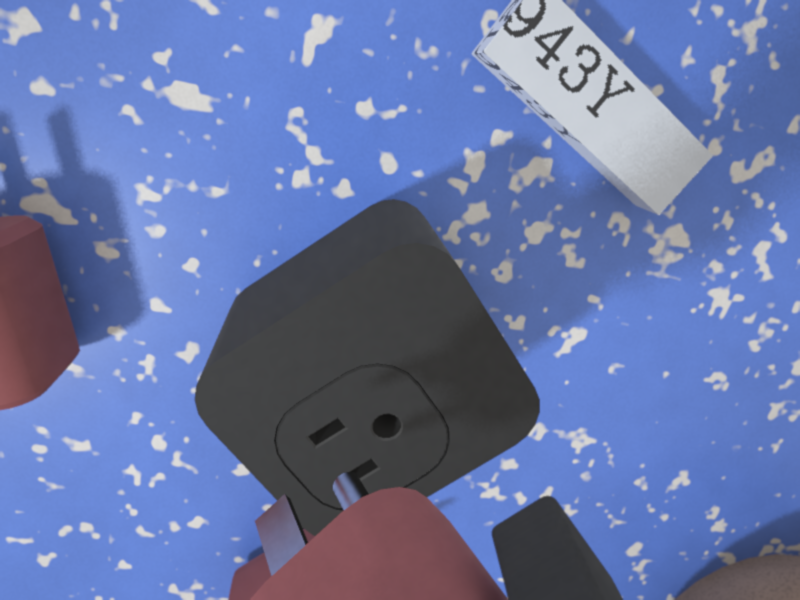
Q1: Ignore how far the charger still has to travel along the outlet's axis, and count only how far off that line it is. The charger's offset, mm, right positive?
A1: -9 mm
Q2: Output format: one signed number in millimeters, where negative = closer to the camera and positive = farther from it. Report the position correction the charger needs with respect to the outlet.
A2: 4
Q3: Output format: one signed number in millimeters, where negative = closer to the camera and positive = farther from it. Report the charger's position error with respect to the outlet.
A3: -4
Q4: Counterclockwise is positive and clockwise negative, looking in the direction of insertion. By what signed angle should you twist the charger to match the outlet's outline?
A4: -2°
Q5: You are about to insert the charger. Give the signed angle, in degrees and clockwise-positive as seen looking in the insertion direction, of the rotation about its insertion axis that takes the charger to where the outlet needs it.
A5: +2°
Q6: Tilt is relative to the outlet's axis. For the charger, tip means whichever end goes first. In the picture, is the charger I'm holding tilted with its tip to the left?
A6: Yes
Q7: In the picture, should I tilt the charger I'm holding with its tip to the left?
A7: No
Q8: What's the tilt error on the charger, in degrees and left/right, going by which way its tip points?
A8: 18° left
